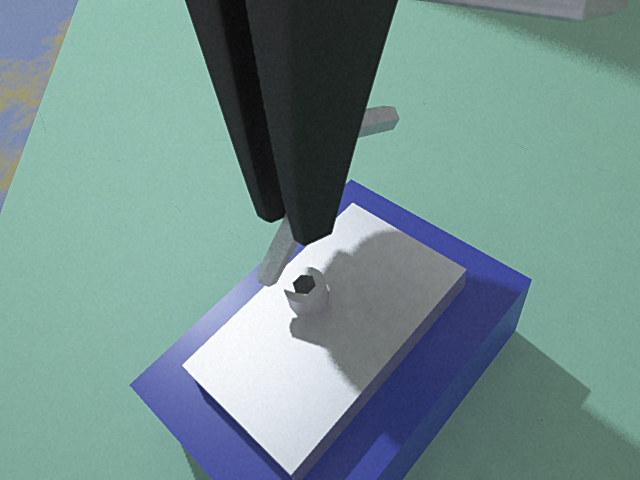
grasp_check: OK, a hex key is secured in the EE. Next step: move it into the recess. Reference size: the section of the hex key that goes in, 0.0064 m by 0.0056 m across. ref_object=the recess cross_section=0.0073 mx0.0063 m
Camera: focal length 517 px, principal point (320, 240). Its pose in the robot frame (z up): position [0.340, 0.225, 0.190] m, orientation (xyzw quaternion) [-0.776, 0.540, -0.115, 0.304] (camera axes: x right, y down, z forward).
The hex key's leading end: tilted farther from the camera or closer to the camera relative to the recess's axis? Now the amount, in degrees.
0°

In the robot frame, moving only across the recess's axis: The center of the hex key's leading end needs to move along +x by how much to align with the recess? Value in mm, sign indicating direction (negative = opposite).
4.5

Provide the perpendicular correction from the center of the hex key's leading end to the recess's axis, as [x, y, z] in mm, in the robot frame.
[4.5, -9.1, 0.0]

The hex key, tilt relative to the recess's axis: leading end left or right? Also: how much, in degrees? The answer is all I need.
34° left

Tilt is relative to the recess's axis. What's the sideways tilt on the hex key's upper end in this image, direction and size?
Right, 34°

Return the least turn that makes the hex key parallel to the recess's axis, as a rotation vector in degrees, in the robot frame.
[-25, -23, 0]

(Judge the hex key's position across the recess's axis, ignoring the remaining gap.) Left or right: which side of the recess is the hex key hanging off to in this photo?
left

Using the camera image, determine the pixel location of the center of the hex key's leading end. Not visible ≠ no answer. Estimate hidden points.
(265, 279)

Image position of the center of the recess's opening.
(304, 284)

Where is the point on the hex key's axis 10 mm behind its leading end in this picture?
(278, 255)

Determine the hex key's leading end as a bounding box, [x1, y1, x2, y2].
[255, 271, 275, 288]

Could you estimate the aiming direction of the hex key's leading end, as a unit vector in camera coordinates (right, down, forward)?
[-0.40, 0.69, 0.60]

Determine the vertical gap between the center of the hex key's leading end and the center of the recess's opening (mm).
4.7

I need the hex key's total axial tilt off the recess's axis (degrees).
34
